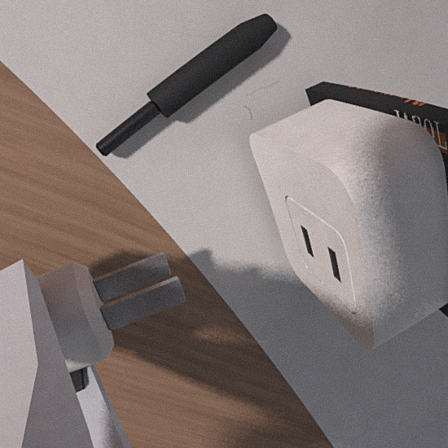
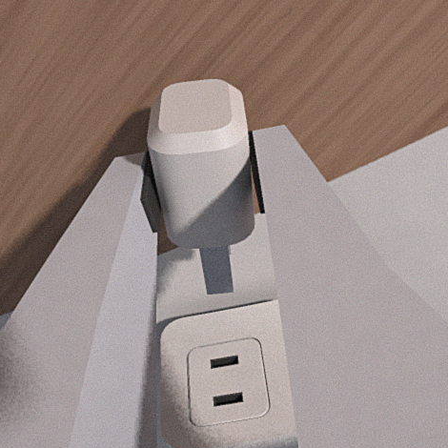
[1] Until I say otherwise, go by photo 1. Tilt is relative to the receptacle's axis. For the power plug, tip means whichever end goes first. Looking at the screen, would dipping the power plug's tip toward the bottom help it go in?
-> No
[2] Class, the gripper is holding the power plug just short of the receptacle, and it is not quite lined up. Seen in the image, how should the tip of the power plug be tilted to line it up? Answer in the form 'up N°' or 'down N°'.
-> up 4.2°
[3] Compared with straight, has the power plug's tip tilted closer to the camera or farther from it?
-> Farther from the camera.
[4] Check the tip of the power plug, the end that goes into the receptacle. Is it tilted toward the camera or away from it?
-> Away from it
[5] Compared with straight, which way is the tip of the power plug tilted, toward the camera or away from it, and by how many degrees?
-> Away from the camera, 4.3°
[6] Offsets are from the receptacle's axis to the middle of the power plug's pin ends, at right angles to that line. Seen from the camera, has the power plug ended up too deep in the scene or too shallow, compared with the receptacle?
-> Too deep
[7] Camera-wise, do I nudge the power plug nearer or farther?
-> nearer
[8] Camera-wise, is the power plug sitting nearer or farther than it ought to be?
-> farther
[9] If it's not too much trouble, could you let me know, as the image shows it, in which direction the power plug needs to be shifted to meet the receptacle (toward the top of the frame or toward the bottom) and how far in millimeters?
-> Toward the bottom of the frame, 10.3 mm
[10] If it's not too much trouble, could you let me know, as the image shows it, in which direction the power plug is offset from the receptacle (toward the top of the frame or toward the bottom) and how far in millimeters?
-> Toward the top of the frame, 10.3 mm
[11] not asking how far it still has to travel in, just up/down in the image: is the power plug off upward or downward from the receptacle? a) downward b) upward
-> b
